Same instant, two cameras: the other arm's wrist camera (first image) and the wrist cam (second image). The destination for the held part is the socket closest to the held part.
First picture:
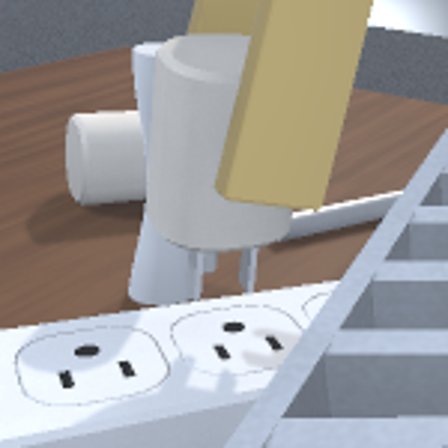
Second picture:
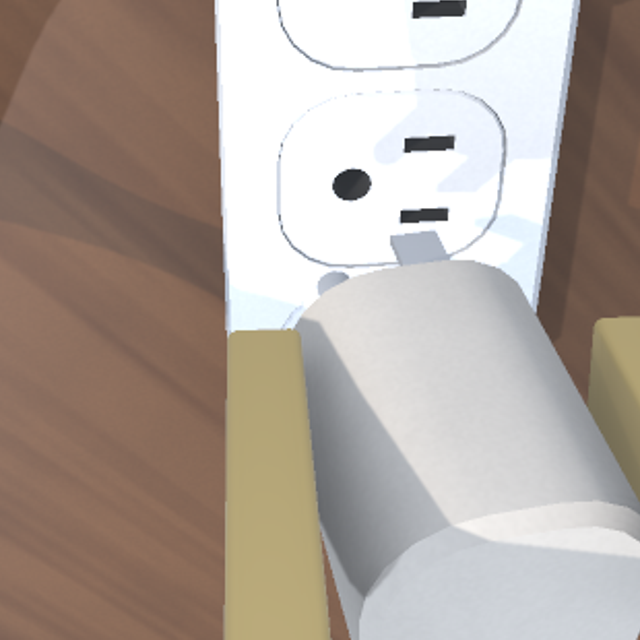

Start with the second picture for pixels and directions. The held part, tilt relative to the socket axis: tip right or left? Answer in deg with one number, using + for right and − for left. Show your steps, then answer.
Tip at [374, 276]
50 mm back along its center line: [492, 568]
If it were straight, that would be at [448, 577]
The difference has a component of 44.5 px right
At about 9.45 px/mm, that's 44.5 / 9.45 = 4.7 mm
Its tail end leans asin(4.7 / 50) = 5° that way, so its tip points left
Answer: -5

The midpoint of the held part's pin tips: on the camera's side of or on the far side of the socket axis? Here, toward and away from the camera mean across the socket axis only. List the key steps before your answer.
The second picture: tip at [374, 276], socket at [392, 182]
The first picture: tip at [213, 281], socket at [241, 337]
Let g be the gap along the axis, d the offset away from the second picture's camera, and s the offset to the right in the second picture
s ≈ -5.9 mm
In the second picture it looks 11.8 mm out along the axis: 0.6 g + 0.8 d + 0.02 s = 11.8
In the first picture it looks 13.2 mm out along the axis: 0.89 g - 0.26 d - 0.38 s = 13.2
Solving: g = 13.7 mm, d = 4.6 mm
Answer: Far side

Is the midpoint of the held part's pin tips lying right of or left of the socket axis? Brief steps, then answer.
Tip at [374, 276], socket at [392, 182]
Gap along the axis ≈ 13.7 mm
Pushed straight in, it lands at [359, 217]
Its miss has a component of 40.5 px left
Scale that way ≈ 6.85 px/mm
Offset = 40.5 / 6.85 = 5.9 mm
Answer: Left
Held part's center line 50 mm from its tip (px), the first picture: [230, 84]
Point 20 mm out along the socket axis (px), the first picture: [245, 260]
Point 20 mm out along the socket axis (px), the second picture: [417, 269]
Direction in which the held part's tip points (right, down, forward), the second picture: [-0.20, -0.53, 0.82]
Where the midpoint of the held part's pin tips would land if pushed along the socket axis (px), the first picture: [211, 333]
